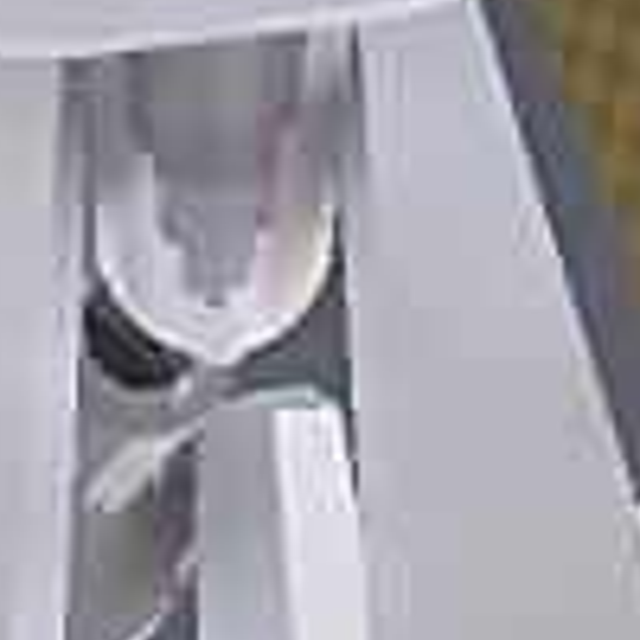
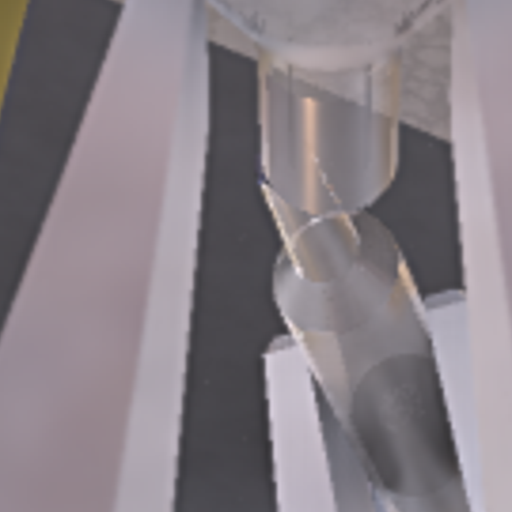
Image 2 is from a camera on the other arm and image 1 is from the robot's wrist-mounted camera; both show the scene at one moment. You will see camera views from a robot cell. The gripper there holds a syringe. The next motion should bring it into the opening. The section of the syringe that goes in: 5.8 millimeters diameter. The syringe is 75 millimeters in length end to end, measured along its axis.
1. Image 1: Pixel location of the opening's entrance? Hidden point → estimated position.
(142, 325)

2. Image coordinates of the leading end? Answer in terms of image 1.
(215, 317)

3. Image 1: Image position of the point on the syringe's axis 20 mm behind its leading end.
(214, 200)

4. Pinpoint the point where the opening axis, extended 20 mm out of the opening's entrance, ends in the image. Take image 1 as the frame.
(248, 197)

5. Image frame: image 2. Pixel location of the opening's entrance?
(329, 154)

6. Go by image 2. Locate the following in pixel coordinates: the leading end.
(282, 160)

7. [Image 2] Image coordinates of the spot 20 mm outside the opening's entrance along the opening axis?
(330, 298)

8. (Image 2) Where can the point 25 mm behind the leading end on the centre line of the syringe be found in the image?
(364, 329)

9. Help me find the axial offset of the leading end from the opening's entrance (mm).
0.7

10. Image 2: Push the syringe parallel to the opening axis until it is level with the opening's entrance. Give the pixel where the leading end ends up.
(282, 154)

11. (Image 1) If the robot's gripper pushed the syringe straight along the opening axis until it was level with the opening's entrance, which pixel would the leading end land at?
(212, 321)

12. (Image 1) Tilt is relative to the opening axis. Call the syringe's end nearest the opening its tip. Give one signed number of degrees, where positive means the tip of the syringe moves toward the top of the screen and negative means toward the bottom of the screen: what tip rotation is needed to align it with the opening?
-2

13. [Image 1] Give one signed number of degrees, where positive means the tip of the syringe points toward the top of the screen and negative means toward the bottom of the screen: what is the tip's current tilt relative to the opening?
2

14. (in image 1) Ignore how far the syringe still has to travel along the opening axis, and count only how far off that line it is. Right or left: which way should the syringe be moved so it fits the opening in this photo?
left

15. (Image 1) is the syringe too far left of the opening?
no

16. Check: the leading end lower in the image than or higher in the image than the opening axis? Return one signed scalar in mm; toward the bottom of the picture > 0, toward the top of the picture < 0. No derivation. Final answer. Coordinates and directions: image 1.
-0.5

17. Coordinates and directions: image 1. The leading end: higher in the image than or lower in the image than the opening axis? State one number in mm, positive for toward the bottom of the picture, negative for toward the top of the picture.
-0.5

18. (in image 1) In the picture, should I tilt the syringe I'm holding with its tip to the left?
Yes

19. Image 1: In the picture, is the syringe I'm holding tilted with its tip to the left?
No
